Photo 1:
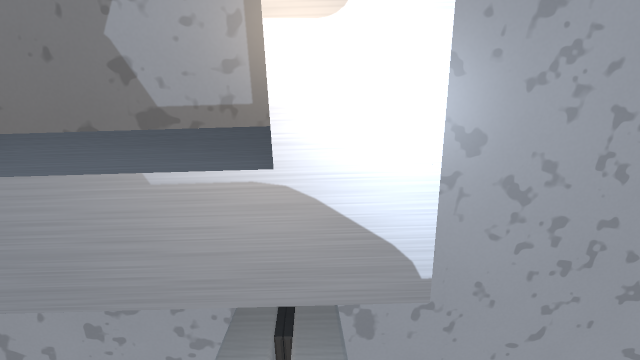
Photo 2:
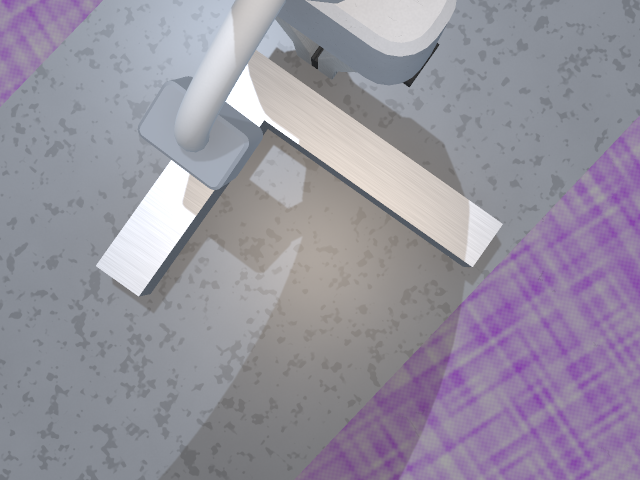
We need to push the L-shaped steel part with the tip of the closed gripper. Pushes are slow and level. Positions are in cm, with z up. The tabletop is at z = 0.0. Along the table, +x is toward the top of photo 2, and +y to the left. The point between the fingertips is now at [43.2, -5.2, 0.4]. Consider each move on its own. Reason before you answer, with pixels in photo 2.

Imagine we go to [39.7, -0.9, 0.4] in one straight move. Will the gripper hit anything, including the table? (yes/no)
Path of the gripper's tip: [320, 59] to [239, 125]
Height above the table: 0.4 cm to 0.4 cm
After 1.5 cm, a finger hits the L-shaped steel part at [267, 58].
Answer: yes

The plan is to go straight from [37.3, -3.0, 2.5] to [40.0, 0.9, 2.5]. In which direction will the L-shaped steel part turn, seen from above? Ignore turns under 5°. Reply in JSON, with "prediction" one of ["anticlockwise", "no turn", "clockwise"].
Center of mass: [288, 174]
Path: [276, 168] to [198, 112]
Looking along the push, its line passes 0.1 cm left of the center of mass.
That leaves almost no lever to turn it.
Answer: {"prediction": "no turn"}

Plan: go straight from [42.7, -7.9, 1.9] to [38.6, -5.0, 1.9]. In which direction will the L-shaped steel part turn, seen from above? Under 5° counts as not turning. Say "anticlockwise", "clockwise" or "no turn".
Center of mass: [288, 174]
Path: [375, 61] to [317, 142]
Looking along the push, its line passes 0.3 cm left of the center of mass.
That leaves almost no lever to turn it.
Answer: no turn

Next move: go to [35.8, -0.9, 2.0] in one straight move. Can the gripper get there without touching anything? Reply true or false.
Path of the gripper's tip: [320, 59] to [235, 199]
Height above the table: 0.4 cm to 2.0 cm
After 1.5 cm, a finger hits the L-shaped steel part at [277, 66].
Answer: false

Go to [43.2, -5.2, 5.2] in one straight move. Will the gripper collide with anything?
Path of the gripper's tip: [320, 59] to [320, 35]
Height above the table: 0.4 cm to 5.2 cm
Nothing is in the way.
Answer: No

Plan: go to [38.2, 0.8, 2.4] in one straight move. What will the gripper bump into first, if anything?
Path of the gripper's tip: [320, 59] to [201, 150]
Height above the table: 0.4 cm to 2.4 cm
After 1.5 cm, a finger hits the L-shaped steel part at [270, 60].
Answer: The L-shaped steel part

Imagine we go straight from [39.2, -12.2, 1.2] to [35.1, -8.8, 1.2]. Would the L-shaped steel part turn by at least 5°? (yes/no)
Center of mass: [288, 174]
Path: [458, 133] to [390, 212]
Looking along the push, its line passes 5.2 cm left of the center of mass.
Pushing on the left turns it clockwise.
Answer: yes
